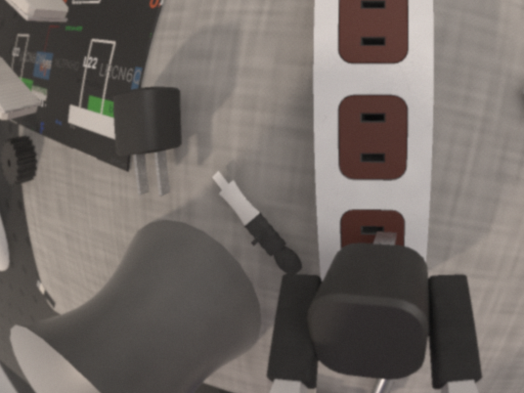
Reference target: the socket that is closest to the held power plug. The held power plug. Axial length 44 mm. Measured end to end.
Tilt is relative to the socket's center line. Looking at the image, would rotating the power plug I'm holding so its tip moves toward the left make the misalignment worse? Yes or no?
No

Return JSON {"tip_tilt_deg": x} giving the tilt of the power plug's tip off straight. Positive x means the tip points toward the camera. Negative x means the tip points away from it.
{"tip_tilt_deg": 4}

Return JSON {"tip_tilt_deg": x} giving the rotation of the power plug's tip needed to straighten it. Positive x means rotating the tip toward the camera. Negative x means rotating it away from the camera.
{"tip_tilt_deg": -4}

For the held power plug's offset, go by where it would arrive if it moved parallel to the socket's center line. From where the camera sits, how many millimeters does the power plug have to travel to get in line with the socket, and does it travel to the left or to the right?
4.8 mm, to the left
